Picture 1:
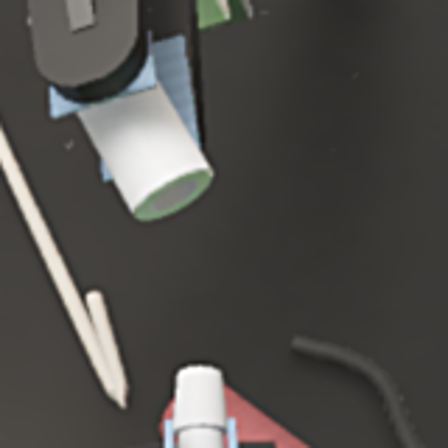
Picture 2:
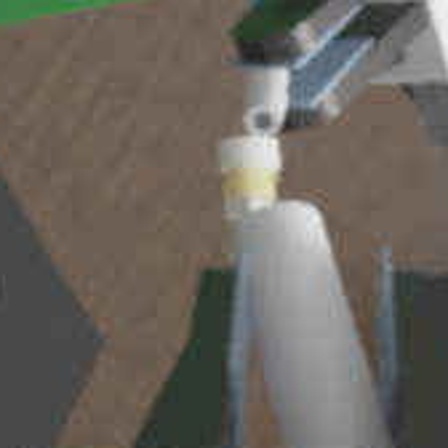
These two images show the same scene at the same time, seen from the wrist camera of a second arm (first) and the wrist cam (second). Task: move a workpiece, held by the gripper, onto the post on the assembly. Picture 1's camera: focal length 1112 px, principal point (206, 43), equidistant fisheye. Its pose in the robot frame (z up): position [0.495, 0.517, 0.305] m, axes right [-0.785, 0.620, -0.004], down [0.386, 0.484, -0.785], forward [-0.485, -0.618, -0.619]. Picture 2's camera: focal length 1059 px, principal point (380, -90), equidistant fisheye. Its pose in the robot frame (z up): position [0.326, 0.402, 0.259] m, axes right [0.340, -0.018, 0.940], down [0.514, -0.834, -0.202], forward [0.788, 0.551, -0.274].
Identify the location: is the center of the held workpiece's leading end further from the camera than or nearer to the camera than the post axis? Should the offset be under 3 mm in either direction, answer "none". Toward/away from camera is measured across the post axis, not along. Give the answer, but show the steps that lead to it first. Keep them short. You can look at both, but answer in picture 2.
Picture 2: leading end at (274, 226), post at (262, 121)
Picture 1: leading end at (174, 196), post at (199, 374)
Let g be the gap along the axis, d the offset away from picture 2's camera, and s the offset to the right in picture 2
s ≈ 2.8 mm
In picture 2 it looks 12.6 mm out along the axis: 0.48 g + 0.88 d - 0.02 s = 12.6
In picture 1 it looks 22.3 mm out along the axis: 0.94 g - 0.14 d + 0.32 s = 22.3
Solving: g = 23.0 mm, d = 1.8 mm
Answer: none
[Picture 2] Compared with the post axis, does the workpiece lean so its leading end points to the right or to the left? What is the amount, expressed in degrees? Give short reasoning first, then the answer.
Leading end at (274, 226)
20 mm back along its center line: (316, 371)
If it were straight, that would be at (267, 330)
The difference has a component of 55.0 px to the right
At about 9.24 px/mm, that's 55.0 / 9.24 = 6.0 mm
Its tail end leans asin(6.0 / 20) = 17° that way, so its leading end points to the left
Answer: left, 17 deg
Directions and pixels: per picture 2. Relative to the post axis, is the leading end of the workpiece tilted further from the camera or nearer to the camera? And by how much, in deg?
nearer, 23 deg
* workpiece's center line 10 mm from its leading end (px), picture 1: (137, 132)
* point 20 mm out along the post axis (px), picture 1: (197, 224)
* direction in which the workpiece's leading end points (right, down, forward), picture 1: [0.48, 0.76, -0.43]
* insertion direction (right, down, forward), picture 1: [0.02, 0.79, -0.61]
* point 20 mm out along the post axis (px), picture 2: (254, 197)
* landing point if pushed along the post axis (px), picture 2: (281, 135)
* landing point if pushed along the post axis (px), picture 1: (175, 369)
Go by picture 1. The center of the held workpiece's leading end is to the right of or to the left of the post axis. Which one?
left
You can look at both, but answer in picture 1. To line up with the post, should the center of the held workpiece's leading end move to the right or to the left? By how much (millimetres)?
right, 2.8 mm
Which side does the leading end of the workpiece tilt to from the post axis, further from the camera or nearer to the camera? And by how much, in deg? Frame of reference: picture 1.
further, 8 deg
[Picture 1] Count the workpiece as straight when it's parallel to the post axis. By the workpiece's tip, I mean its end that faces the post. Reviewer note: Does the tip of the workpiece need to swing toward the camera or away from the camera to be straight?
The tip needs to swing 8° toward the camera.
